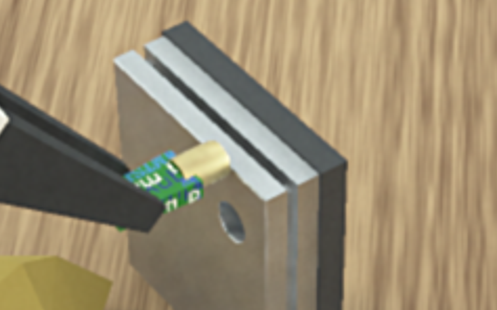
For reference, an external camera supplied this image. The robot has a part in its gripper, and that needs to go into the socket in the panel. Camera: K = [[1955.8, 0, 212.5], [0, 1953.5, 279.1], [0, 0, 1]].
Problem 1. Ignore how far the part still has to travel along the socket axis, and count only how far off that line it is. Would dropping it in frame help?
Yes
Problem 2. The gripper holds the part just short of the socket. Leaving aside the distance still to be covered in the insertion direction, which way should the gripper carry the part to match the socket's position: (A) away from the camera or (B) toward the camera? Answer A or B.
A
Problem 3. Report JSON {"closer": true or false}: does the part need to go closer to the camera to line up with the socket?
{"closer": false}
